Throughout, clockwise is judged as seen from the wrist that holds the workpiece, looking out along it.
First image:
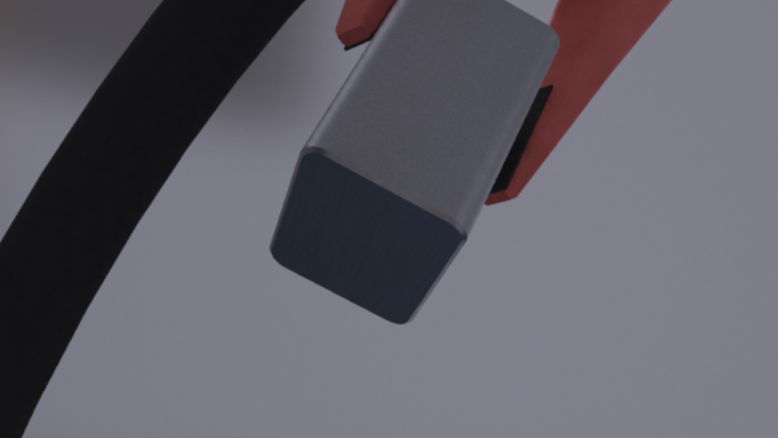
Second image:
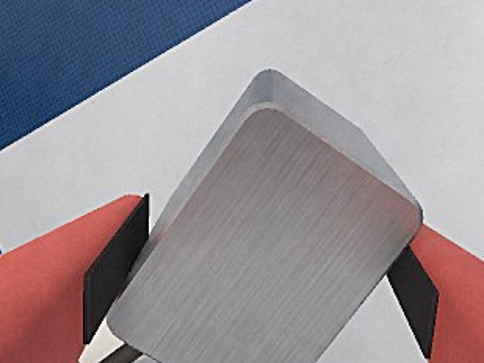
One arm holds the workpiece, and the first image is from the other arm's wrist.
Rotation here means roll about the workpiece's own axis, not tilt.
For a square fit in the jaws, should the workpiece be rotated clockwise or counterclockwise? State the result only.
Counterclockwise
